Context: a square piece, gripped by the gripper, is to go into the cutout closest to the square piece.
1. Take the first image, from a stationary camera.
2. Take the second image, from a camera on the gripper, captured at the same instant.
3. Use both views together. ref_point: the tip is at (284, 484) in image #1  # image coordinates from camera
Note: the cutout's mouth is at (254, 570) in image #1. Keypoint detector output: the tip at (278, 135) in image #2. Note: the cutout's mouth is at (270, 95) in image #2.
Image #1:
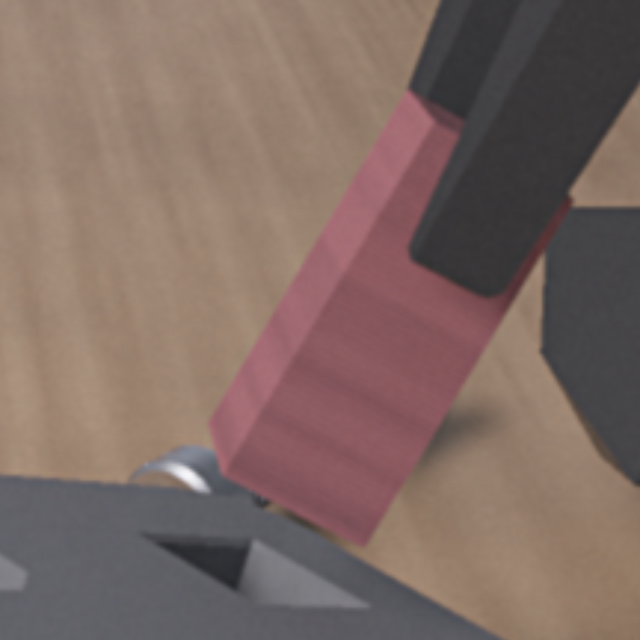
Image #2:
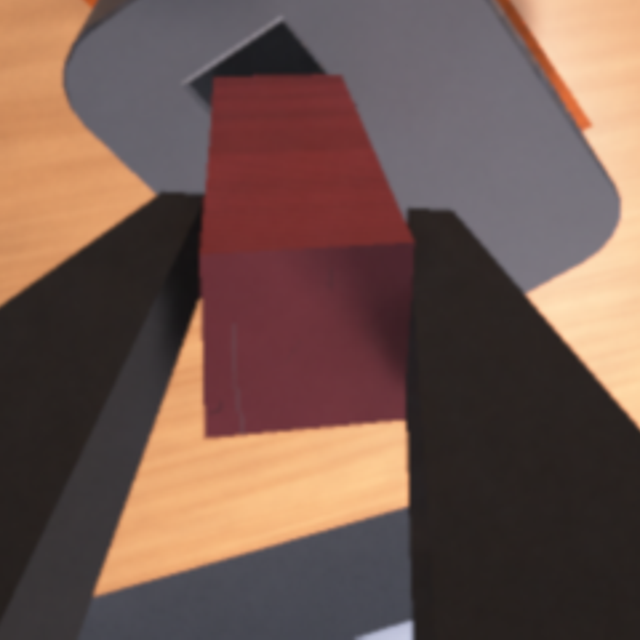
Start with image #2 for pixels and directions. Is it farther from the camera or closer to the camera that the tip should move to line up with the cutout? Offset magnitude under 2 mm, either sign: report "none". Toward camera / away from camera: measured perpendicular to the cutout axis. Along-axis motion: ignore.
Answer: none
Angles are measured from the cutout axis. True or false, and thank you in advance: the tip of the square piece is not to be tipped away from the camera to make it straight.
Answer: True
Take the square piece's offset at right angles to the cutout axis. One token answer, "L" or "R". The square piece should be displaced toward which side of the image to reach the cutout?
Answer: L
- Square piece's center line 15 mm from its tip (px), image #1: (367, 346)
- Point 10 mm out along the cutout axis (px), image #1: (289, 469)
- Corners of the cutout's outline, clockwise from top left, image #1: (145, 535), (253, 541), (363, 604), (256, 601)
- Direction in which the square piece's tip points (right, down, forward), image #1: [-0.51, 0.86, 0.05]
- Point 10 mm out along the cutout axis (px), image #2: (267, 139)
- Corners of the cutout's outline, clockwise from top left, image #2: (186, 85), (282, 21), (351, 104), (259, 162)
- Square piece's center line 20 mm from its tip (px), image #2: (290, 221)
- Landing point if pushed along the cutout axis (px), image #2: (279, 96)
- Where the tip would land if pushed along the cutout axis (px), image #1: (253, 573)
